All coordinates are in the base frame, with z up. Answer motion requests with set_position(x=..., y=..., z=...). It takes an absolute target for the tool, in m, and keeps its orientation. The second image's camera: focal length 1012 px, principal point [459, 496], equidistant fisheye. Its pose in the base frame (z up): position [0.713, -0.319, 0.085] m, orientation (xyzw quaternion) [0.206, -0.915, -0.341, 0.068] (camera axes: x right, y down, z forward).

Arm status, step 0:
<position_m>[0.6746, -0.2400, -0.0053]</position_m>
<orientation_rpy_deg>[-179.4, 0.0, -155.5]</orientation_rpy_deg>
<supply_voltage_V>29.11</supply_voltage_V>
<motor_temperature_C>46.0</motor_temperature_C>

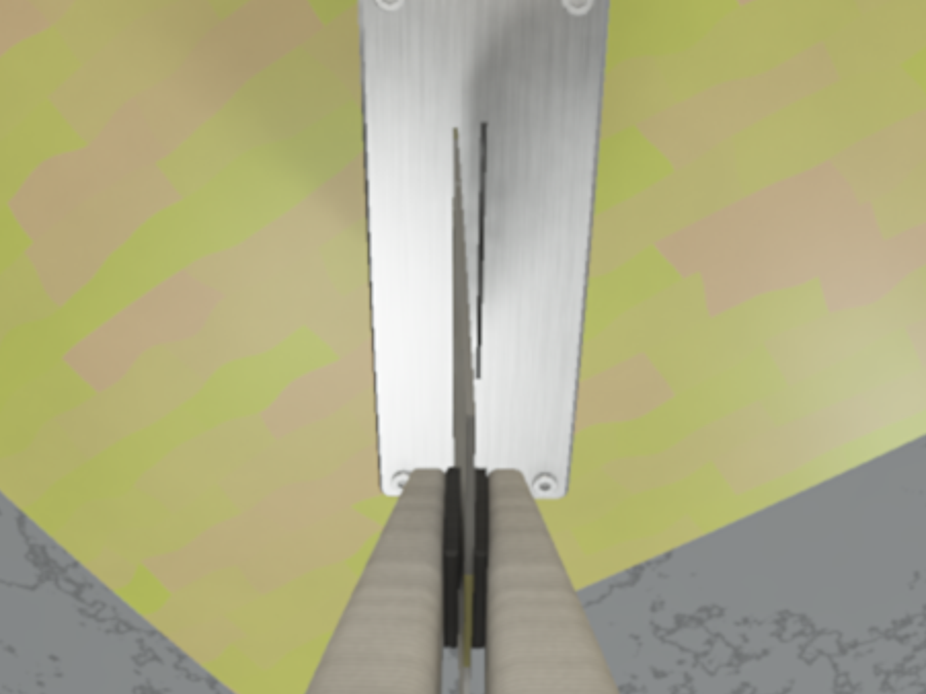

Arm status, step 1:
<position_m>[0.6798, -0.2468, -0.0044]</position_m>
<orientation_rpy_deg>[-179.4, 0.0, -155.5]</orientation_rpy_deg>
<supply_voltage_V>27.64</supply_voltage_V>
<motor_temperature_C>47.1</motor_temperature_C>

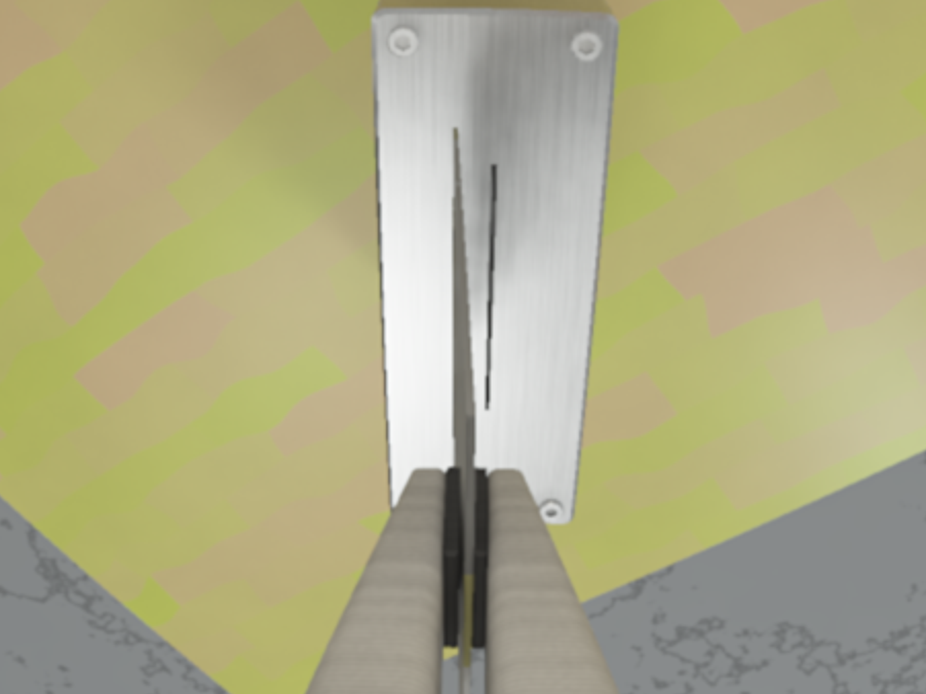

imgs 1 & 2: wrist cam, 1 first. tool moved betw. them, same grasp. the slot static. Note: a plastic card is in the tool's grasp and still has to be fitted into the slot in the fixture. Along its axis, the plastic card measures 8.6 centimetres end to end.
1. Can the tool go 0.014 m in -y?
set_position(x=0.6798, y=-0.2608, z=-0.0044)
